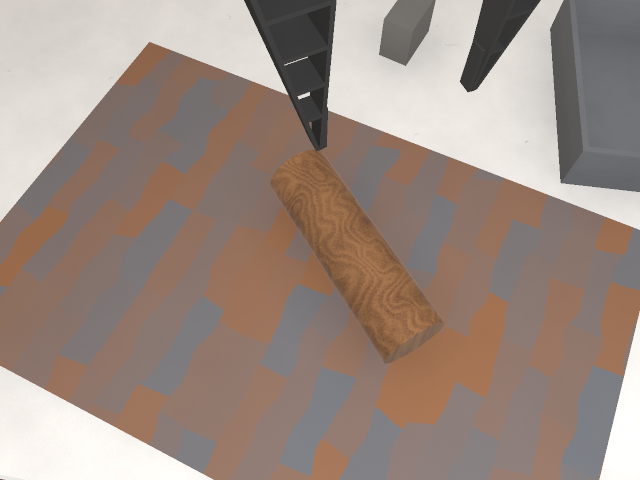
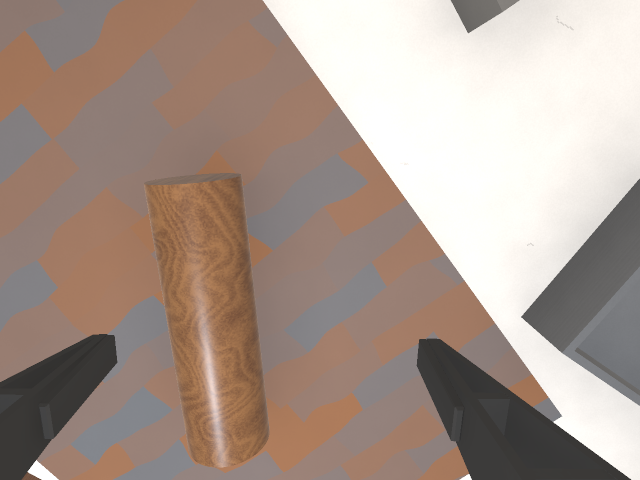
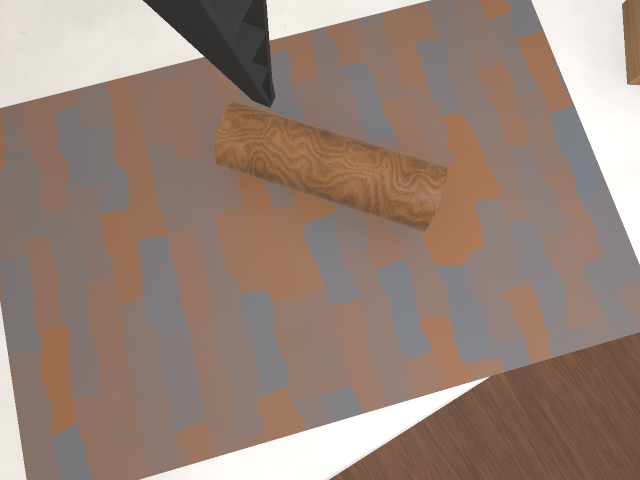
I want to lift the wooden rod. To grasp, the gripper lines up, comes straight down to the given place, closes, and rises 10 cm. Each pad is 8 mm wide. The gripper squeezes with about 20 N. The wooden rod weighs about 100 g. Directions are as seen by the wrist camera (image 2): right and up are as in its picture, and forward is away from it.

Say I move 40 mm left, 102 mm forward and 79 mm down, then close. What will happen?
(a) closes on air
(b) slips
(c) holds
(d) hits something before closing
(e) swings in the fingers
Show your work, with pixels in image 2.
Open fingertips: [134, 451] and [293, 452]
Their height above the table: 19 mm
Way in: clear.
Between the pads: nothing. They close 4 mm to the side of it.
Answer: a
